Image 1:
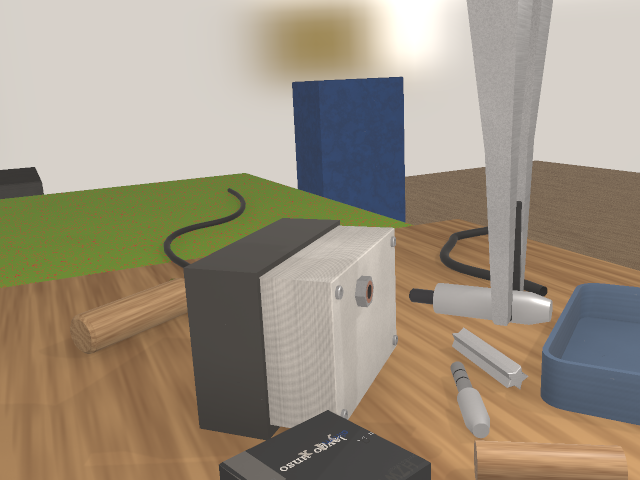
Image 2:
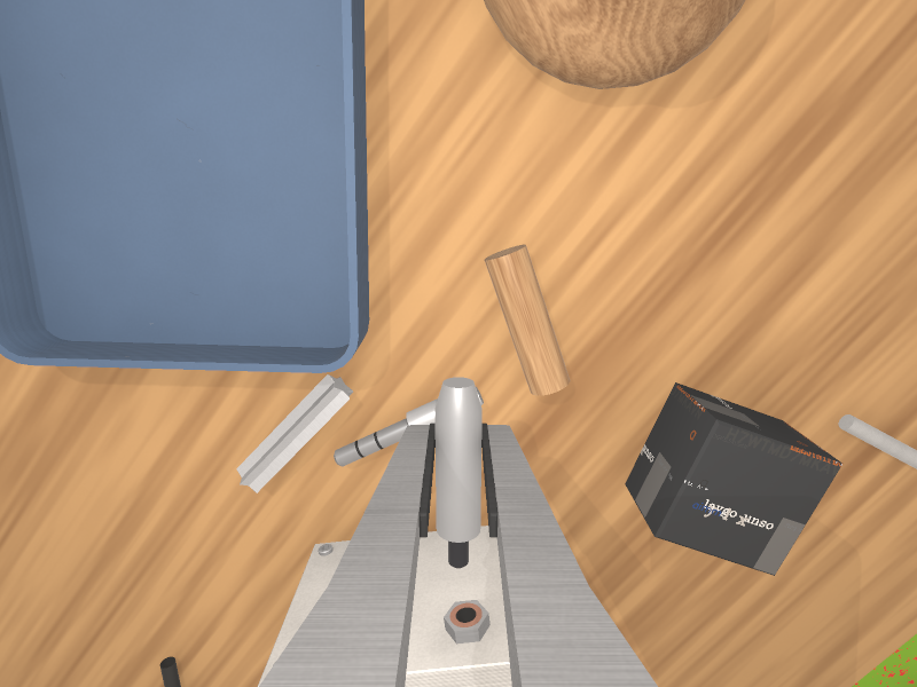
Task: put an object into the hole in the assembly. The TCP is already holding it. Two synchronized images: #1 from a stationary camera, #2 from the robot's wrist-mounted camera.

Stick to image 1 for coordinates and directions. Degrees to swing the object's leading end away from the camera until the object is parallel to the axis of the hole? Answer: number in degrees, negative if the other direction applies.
-7
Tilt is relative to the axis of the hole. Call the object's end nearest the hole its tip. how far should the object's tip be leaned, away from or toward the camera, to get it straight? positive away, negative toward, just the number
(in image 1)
-7°
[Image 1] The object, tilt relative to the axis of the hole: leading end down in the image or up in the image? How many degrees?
2 deg up
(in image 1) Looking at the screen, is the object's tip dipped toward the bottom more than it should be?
No
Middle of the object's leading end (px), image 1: [410, 294]
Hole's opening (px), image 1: [369, 291]
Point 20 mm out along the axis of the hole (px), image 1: [418, 295]
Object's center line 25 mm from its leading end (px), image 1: [473, 302]
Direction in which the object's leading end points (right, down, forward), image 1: [-0.88, -0.07, 0.47]
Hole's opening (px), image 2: [466, 614]
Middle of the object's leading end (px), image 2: [458, 563]
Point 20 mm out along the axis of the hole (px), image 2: [457, 554]
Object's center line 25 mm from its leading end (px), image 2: [458, 482]
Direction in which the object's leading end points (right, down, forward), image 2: [0.00, 0.96, 0.28]
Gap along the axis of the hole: 17 mm
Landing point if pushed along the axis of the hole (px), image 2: [465, 615]
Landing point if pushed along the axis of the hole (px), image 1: [369, 291]
